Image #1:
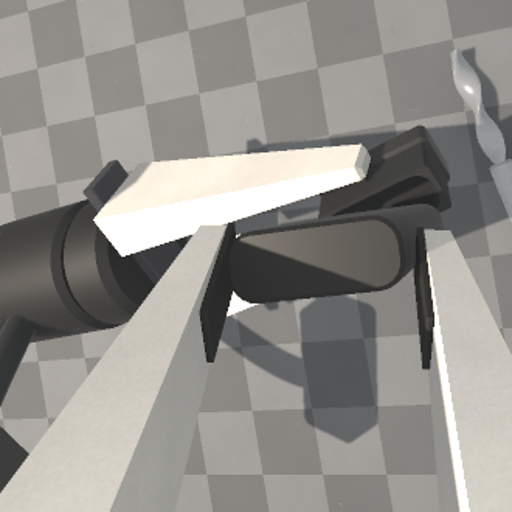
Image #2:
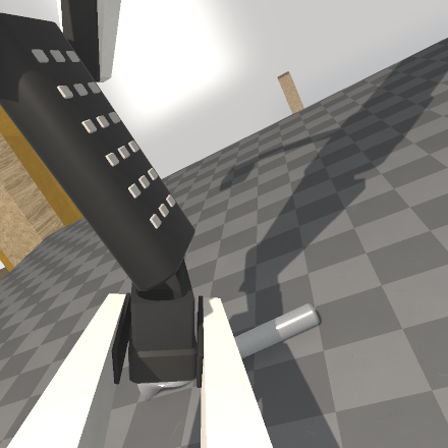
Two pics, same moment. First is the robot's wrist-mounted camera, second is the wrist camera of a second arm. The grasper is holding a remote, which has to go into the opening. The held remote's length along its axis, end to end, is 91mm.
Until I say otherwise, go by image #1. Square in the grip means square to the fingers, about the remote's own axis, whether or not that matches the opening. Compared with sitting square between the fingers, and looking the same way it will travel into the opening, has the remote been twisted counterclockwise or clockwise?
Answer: counterclockwise
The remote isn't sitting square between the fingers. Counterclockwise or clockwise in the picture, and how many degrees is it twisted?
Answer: Counterclockwise, 9.3°
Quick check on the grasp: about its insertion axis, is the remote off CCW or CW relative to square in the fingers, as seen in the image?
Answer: CCW
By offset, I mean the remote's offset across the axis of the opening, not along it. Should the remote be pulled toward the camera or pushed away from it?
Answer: pulled
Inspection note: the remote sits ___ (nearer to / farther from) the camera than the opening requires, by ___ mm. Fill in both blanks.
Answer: Farther from, 4 mm
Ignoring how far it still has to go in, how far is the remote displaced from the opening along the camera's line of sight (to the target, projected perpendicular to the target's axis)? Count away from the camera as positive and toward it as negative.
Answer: +4 mm
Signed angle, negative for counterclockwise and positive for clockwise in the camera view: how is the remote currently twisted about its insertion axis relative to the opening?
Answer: 18.6°
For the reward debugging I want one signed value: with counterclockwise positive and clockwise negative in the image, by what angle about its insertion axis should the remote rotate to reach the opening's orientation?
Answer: 18.6°
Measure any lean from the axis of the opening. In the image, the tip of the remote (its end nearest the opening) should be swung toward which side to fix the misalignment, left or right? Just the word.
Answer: left
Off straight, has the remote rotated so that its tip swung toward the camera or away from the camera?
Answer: Away from the camera
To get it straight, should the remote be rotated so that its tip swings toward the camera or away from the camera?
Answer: Toward the camera
